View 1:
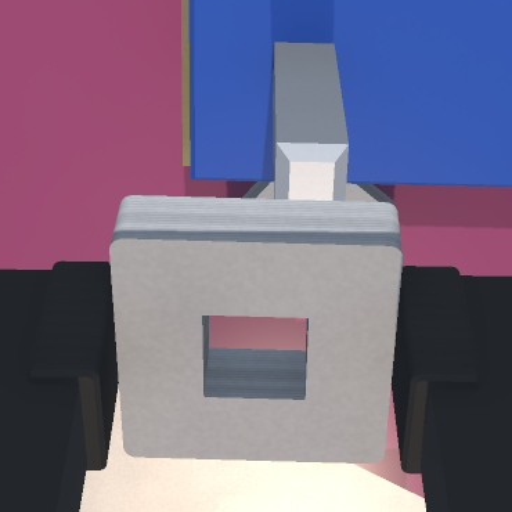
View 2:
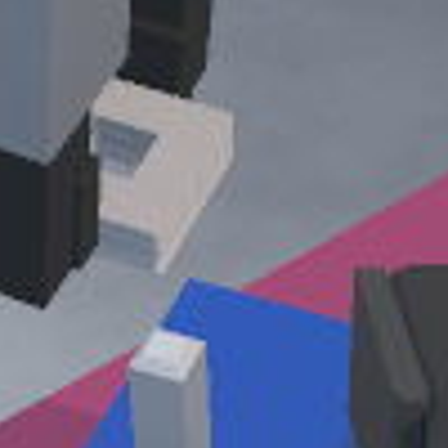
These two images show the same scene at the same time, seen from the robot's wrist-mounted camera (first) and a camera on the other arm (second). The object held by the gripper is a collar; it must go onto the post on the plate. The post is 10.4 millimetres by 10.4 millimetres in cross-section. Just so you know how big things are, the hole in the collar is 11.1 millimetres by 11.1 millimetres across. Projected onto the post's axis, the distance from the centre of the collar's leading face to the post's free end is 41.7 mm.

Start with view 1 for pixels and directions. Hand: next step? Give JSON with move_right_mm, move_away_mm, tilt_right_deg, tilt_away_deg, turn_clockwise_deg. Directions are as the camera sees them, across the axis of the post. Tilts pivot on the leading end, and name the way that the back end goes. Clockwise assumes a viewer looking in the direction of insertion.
{"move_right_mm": 7.3, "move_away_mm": 4.1, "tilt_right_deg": 2, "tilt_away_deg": -5, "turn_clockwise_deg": 1}
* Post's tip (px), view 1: (311, 182)
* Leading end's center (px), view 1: (257, 310)
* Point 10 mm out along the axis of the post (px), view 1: (313, 213)
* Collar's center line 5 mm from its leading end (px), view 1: (256, 337)
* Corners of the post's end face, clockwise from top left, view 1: (290, 161), (334, 162), (332, 202), (288, 201)
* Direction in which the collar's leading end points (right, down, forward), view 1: [0.01, -0.58, 0.82]
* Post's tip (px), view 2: (166, 346)
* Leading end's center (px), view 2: (112, 186)
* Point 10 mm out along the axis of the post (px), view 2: (163, 305)
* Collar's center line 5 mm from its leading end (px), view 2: (112, 164)
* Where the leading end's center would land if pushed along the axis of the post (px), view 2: (129, 370)
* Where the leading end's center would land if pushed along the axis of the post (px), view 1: (259, 158)
